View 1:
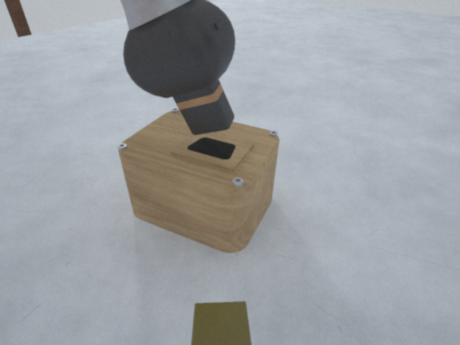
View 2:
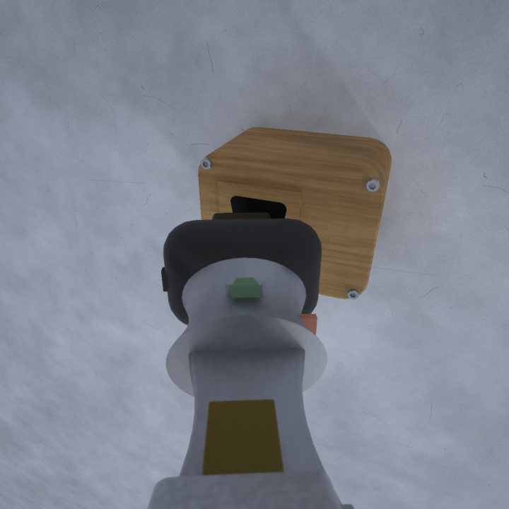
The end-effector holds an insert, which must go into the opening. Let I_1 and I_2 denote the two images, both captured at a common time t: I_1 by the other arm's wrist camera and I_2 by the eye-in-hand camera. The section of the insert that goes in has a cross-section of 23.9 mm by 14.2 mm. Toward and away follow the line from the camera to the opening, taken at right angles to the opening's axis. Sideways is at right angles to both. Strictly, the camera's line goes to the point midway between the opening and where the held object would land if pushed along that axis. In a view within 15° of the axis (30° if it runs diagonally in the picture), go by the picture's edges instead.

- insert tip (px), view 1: (215, 125)
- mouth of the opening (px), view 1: (213, 147)
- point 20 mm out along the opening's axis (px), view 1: (212, 114)
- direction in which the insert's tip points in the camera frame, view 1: [0.39, 0.77, 0.52]
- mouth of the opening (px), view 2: (257, 216)
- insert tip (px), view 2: (241, 227)
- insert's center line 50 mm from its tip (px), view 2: (243, 285)
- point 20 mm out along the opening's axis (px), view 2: (241, 236)
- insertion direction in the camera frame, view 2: [0.34, -0.49, 0.80]
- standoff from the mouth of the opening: 14 mm
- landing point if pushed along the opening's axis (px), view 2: (253, 213)
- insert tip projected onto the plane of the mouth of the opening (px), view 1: (215, 149)

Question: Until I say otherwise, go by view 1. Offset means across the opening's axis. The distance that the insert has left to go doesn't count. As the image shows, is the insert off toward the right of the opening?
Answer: Yes

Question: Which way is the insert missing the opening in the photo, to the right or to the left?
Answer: It's missing it to the right.

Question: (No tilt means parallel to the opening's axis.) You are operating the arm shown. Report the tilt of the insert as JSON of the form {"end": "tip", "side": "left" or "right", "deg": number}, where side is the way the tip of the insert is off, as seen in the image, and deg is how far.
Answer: {"end": "tip", "side": "right", "deg": 23}

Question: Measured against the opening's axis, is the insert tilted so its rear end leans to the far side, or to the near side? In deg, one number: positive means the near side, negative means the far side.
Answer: -5

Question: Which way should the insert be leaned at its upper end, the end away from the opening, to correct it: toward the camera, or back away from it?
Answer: Toward the camera

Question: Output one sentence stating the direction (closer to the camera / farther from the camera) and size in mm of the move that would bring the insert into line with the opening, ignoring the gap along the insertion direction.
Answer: Move it 2 mm farther from the camera.
